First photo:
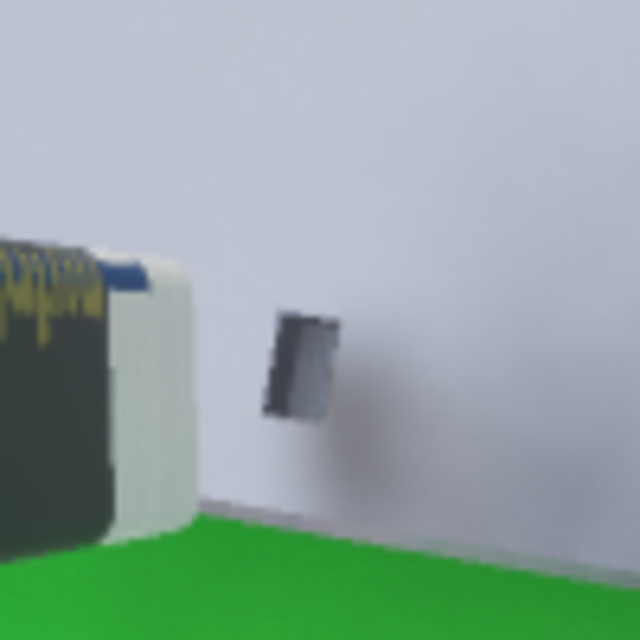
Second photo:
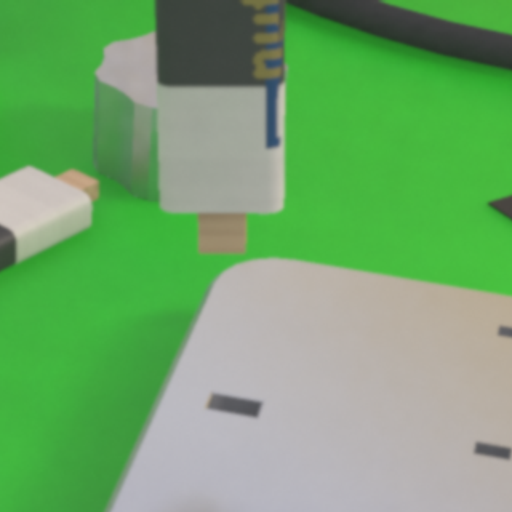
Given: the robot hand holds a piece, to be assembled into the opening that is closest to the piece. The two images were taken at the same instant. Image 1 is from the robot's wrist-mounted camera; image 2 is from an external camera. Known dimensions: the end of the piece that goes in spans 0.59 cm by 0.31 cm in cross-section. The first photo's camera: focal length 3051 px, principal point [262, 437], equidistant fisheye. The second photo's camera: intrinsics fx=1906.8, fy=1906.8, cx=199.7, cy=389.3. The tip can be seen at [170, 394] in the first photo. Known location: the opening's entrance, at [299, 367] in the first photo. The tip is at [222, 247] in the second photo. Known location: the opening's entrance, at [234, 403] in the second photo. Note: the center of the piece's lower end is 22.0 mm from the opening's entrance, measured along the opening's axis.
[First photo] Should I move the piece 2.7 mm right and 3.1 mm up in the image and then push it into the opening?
Not yet. Tilt the piece's rear end 4° up in the image, pivoting on its tip. Twist it 11° clockwise, as seen from its rear end. Then make that move, and slide it straight in.
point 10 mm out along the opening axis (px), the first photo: [264, 356]
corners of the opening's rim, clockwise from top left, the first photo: [279, 311], [338, 321], [320, 423], [261, 413]
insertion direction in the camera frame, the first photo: [0.23, 0.05, 0.97]
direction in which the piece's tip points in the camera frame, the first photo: [0.23, -0.02, 0.97]
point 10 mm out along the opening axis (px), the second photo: [239, 340]
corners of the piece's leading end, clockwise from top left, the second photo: [199, 241], [246, 241], [245, 254], [198, 253]
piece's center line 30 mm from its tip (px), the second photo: [220, 27]
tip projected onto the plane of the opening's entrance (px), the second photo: [212, 390]
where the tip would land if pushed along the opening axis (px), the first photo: [258, 415]
